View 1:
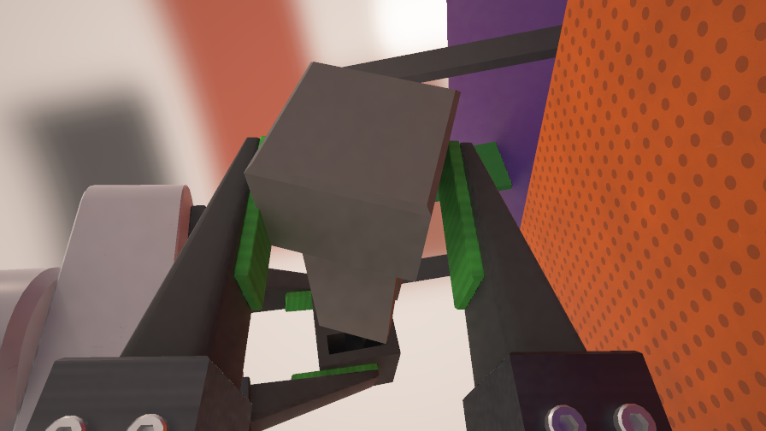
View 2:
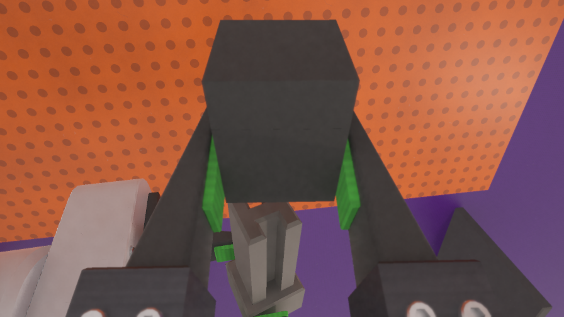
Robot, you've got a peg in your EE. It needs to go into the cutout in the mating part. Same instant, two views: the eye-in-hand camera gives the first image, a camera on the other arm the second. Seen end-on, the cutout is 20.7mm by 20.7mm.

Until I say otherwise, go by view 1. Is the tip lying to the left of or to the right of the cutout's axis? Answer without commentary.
right
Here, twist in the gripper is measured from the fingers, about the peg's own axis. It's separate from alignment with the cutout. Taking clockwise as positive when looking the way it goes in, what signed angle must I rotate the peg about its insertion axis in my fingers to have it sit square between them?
-16°
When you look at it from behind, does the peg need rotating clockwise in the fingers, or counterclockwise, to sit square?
counterclockwise
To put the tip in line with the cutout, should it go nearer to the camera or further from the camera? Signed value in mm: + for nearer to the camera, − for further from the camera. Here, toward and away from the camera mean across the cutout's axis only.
-5.1
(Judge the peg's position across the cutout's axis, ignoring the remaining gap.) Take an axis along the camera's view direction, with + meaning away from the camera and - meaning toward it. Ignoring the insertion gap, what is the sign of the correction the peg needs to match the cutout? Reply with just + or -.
+
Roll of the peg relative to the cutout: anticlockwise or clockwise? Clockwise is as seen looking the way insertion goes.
clockwise
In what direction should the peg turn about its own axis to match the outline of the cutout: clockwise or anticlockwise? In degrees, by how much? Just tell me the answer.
anticlockwise, 26 degrees
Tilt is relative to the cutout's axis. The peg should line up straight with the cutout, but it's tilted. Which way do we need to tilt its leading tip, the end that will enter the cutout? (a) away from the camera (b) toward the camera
b
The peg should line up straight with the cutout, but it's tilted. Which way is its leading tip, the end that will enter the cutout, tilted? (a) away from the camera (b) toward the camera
a
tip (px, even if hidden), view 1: (362, 304)
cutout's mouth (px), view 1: (354, 321)
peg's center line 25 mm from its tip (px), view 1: (362, 265)
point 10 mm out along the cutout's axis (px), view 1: (354, 309)
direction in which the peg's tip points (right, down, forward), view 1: [-0.04, 0.57, 0.82]
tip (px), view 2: (263, 210)
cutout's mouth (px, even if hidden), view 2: (279, 164)
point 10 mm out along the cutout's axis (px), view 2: (279, 186)
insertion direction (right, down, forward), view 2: [0.01, -0.71, -0.71]
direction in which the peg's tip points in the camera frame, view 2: [0.04, -0.72, -0.69]
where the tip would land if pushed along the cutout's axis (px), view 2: (260, 160)
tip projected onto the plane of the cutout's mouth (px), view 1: (360, 335)
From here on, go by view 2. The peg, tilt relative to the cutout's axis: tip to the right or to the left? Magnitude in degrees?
right, 2 degrees
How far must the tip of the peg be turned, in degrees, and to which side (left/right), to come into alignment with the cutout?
2 degrees, left
